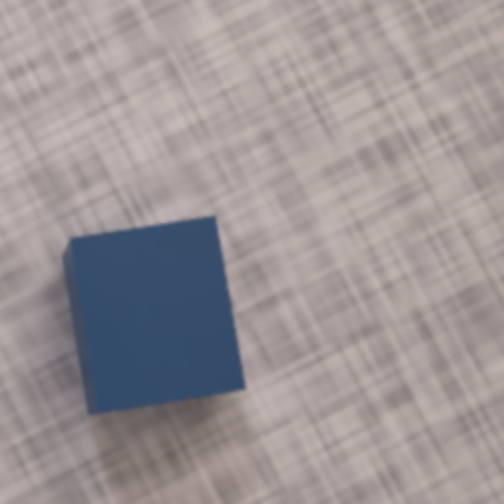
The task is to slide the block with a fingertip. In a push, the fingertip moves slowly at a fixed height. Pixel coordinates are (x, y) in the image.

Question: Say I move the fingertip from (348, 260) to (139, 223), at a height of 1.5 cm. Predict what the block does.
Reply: It slides, and turns counterclockwise by about 30° (seen from above).

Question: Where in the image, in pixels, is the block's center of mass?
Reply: (149, 319)
